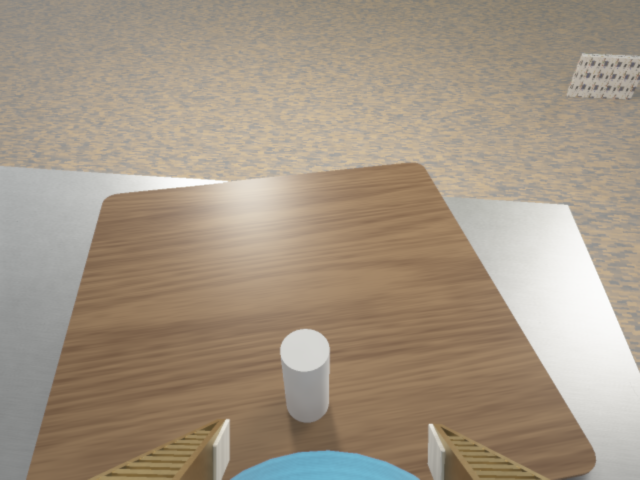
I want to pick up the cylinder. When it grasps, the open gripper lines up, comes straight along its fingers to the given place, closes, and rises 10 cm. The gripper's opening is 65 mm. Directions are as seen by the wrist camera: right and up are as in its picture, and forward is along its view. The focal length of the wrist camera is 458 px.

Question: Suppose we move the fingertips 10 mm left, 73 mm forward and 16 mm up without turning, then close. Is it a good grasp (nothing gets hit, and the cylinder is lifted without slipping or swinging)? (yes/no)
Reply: yes

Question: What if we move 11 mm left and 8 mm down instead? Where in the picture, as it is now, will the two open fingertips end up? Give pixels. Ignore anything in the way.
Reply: (195, 463) and (393, 467)
